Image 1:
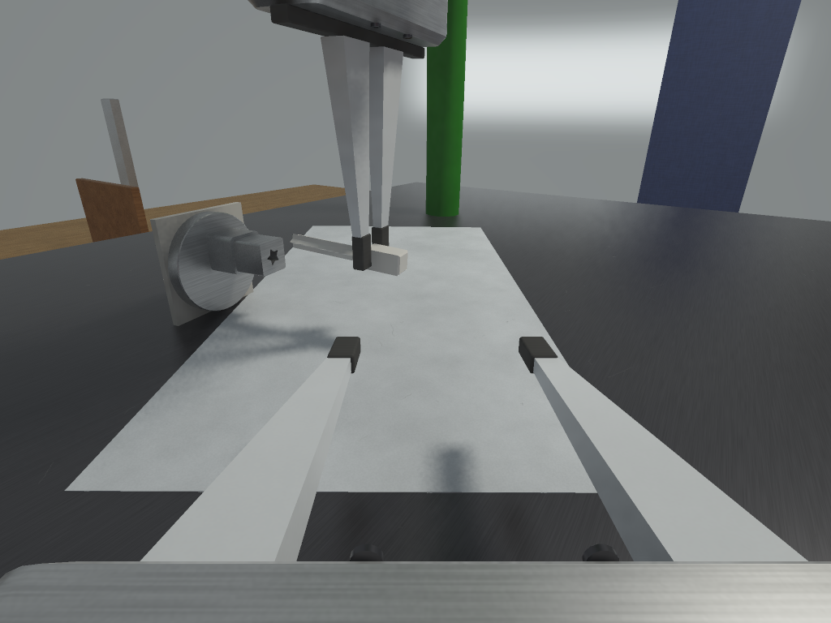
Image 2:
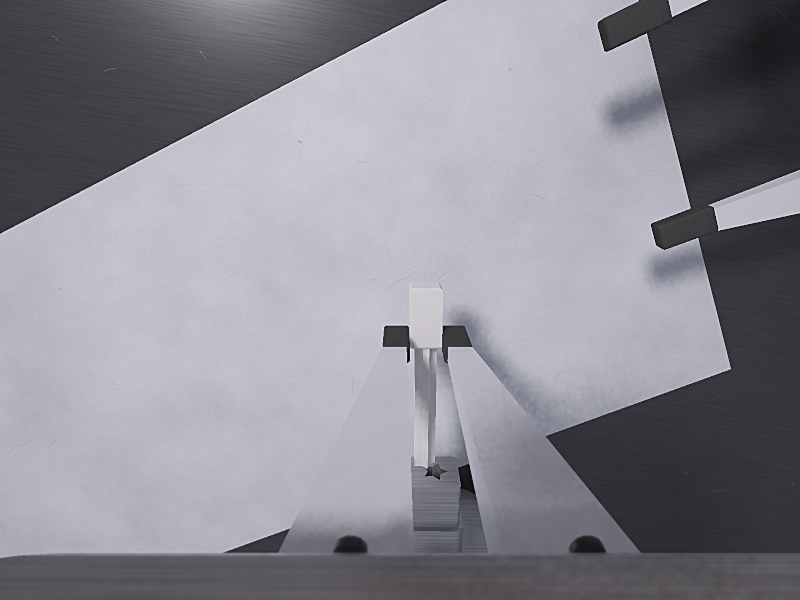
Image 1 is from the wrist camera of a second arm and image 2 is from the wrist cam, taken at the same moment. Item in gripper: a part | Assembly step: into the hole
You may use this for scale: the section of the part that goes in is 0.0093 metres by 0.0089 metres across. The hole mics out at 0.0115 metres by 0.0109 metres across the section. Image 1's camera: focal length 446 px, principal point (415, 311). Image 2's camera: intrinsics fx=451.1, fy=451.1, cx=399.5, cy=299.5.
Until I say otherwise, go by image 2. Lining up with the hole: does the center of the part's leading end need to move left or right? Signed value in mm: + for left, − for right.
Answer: -5.2

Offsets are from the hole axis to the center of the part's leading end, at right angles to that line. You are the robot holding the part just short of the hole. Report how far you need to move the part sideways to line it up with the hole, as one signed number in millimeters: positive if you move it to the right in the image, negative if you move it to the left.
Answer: +5.2 mm

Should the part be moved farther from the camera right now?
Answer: Yes

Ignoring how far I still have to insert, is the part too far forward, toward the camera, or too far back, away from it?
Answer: It's too far forward.

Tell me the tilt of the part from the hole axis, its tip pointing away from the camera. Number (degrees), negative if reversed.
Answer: -3.7

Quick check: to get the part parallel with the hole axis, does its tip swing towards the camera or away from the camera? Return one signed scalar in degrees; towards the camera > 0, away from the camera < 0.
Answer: -3.7
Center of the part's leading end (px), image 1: (294, 239)
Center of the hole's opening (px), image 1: (273, 256)
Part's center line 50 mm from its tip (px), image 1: (361, 254)
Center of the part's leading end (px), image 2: (423, 463)
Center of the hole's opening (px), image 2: (434, 471)
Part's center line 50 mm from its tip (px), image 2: (424, 354)
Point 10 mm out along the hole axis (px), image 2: (435, 453)
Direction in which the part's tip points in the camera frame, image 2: [0.00, 0.97, 0.25]
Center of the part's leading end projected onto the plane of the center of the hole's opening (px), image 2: (422, 488)
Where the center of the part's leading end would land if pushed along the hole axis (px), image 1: (277, 237)

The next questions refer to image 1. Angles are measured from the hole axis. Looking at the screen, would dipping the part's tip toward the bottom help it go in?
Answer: Yes

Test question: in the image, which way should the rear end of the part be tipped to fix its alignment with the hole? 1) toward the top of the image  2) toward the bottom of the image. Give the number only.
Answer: 1

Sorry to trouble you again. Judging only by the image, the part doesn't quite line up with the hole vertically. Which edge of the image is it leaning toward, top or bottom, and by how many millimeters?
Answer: Top, 12.7 mm

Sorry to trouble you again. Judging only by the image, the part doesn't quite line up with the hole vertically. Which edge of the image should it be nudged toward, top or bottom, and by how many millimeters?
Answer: Bottom, 12.7 mm
